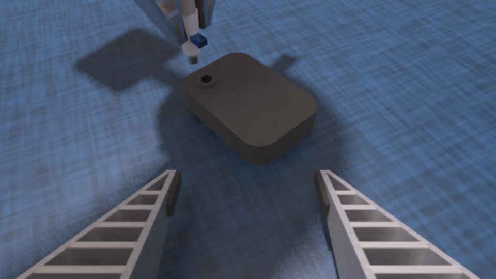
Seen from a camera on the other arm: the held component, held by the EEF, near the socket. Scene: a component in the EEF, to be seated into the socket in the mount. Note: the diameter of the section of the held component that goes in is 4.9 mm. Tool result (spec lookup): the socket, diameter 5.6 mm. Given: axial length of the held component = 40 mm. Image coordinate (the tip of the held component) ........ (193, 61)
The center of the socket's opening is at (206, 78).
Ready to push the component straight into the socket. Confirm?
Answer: Not yet. Tilt the component's tail end 2° left, pivoting on its tip. Shift the component 4.6 mm right and 5.7 mm closer to the camera. Then push it straight in.
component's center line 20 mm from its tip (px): (187, 25)
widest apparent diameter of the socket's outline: 11 px
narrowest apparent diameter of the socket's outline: 7 px
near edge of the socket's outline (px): (207, 82)
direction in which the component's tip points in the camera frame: [0.01, 0.66, 0.75]
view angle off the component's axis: 55°
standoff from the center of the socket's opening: 7.6 mm
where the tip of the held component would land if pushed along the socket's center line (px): (196, 73)
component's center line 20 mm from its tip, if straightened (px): (186, 25)
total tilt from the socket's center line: 2°
